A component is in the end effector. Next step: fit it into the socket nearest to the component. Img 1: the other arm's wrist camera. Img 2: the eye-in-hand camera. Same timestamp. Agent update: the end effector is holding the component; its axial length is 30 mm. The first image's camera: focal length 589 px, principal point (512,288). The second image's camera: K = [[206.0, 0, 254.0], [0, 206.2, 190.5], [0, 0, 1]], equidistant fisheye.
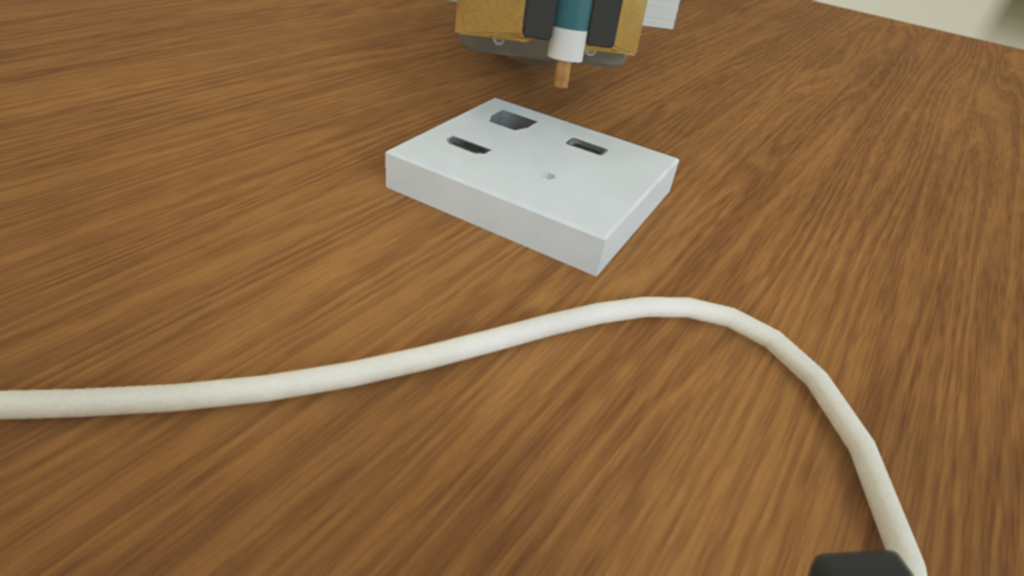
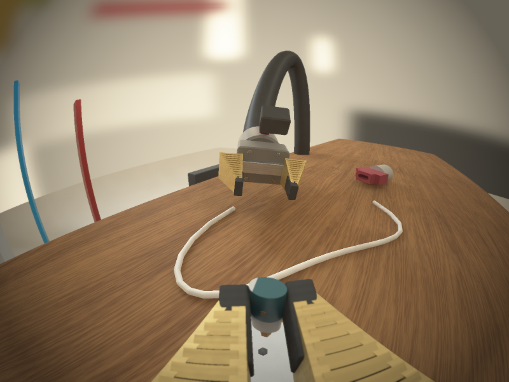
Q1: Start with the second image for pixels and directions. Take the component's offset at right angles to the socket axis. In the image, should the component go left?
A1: Yes

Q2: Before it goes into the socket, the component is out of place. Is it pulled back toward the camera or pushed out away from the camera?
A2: Pulled back

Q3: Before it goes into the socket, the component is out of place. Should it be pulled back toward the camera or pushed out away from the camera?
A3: Pushed out

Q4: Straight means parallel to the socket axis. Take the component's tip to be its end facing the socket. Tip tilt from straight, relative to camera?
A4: 7° away from the camera.

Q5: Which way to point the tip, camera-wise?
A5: Toward the camera.

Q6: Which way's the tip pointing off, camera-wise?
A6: Away from the camera.
